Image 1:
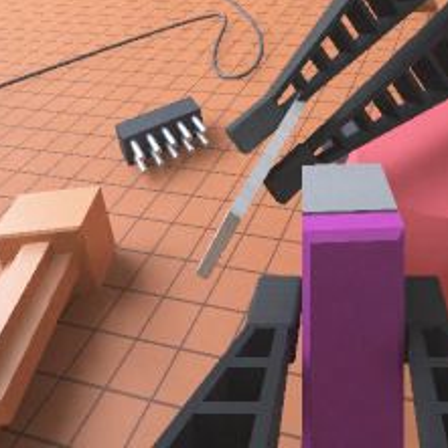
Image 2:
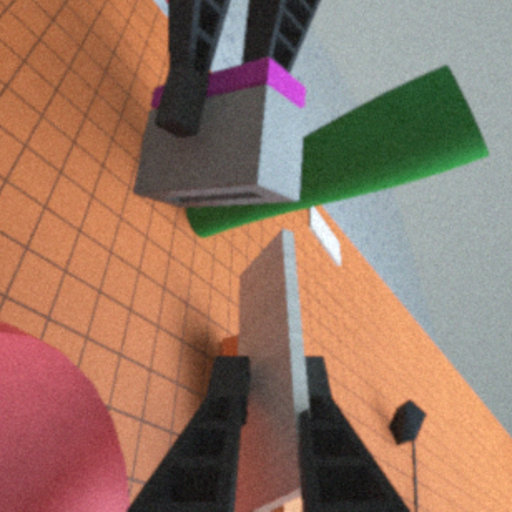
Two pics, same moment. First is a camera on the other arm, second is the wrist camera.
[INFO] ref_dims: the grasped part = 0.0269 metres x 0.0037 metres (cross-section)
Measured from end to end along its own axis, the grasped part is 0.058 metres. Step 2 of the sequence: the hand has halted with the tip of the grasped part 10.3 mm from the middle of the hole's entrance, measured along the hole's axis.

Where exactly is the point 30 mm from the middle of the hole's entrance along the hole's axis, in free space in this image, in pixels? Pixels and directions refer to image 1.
x=334, y=197
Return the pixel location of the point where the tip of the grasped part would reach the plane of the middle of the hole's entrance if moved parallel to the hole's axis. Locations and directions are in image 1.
x=210, y=270
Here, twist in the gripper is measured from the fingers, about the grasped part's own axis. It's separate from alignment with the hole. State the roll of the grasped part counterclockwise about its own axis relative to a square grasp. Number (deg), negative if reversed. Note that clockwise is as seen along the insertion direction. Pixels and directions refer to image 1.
-29
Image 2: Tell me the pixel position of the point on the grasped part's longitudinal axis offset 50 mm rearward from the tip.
x=271, y=456
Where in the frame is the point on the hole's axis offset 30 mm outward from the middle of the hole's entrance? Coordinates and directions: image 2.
x=195, y=326
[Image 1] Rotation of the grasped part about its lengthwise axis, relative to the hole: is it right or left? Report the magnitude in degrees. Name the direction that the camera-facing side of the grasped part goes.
Right, 28 deg
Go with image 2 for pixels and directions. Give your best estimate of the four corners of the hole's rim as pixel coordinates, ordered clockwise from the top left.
x=164, y=198, x=251, y=191, x=265, y=197, x=179, y=202
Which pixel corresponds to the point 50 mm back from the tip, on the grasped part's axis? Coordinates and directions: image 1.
x=289, y=122
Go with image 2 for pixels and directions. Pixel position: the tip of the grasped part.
x=264, y=254
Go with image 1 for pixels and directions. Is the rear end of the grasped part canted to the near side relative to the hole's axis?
Yes
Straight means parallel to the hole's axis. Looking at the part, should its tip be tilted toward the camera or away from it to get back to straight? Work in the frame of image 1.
toward
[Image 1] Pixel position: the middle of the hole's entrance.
x=341, y=252
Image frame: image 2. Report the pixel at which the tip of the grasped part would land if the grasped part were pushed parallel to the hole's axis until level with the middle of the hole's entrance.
x=267, y=219
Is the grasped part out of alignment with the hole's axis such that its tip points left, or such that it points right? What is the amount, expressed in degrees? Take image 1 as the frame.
Left, 17 deg
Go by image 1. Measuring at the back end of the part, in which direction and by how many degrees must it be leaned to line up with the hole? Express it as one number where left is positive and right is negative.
+17°
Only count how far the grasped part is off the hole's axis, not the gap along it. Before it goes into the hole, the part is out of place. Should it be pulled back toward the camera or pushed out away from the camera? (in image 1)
Pulled back
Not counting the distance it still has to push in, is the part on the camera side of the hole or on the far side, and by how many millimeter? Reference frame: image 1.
On the far side, 5.5 mm.
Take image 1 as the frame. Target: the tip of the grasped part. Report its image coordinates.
x=217, y=247
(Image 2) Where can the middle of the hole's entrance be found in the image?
x=212, y=197
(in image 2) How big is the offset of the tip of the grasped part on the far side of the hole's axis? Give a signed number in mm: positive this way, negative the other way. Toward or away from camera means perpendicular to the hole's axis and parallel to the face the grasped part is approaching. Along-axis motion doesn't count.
25.1
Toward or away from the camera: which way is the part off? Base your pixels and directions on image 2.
Away from the camera
